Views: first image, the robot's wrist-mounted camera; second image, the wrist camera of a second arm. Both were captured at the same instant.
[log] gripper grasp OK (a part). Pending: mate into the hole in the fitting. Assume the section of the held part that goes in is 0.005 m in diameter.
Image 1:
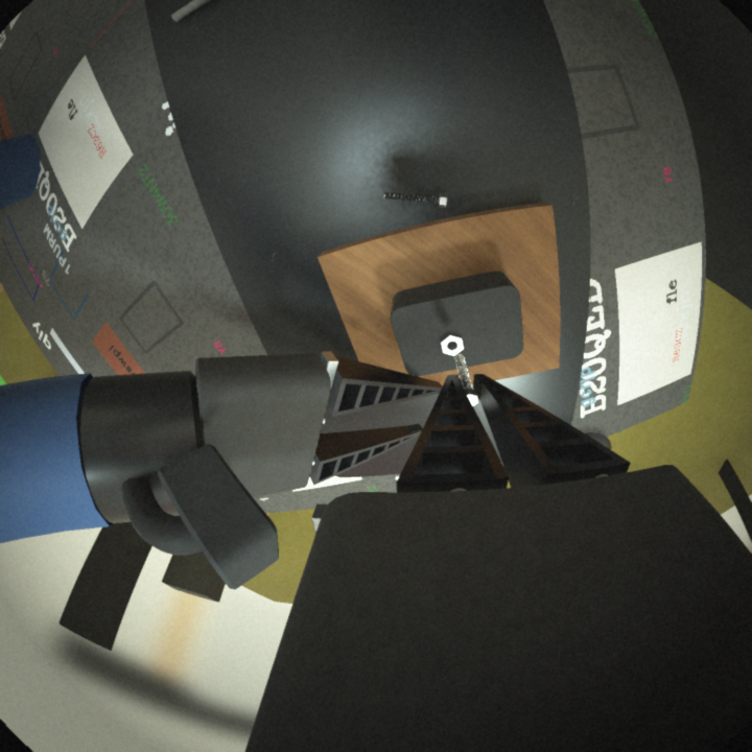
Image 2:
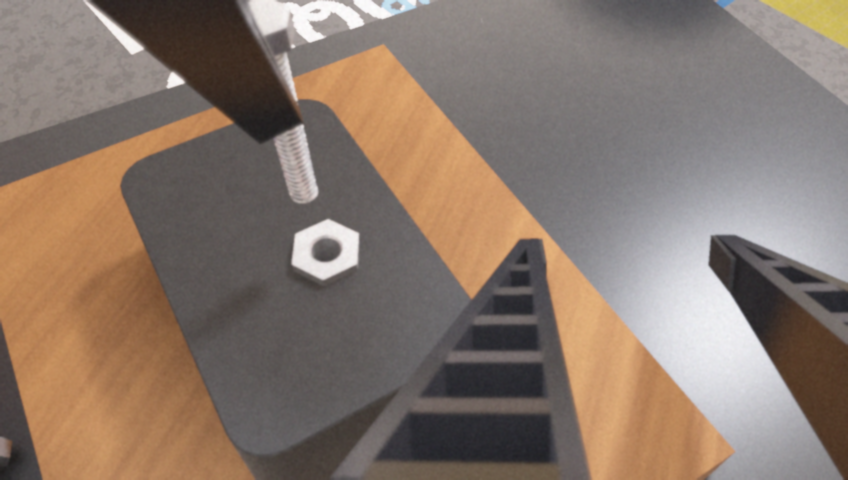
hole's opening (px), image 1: (452, 345)
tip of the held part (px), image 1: (459, 357)
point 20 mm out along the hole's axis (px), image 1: (456, 365)
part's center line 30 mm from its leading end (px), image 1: (467, 391)
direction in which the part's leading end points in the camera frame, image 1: [0.08, -0.58, 0.81]
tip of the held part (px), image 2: (304, 193)
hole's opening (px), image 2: (325, 248)
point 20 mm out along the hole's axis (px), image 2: (312, 181)
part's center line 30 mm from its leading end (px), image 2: (269, 57)
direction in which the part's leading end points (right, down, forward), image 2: [0.02, 0.59, 0.80]
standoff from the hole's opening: 14.9 mm
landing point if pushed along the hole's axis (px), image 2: (314, 242)
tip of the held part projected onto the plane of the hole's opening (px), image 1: (456, 343)
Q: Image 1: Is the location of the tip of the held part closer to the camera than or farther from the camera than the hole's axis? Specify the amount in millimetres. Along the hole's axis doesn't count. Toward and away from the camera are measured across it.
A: closer, 1.2 mm
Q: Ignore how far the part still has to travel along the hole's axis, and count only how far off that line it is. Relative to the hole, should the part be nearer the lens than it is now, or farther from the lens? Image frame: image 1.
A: Farther
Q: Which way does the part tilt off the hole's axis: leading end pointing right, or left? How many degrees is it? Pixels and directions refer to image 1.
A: left, 1°
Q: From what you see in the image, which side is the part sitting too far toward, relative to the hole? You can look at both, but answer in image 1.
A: The right
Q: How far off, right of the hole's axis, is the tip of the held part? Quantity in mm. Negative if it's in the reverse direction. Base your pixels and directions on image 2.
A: -1.8
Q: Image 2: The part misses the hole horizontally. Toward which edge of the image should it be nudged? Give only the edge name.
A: right
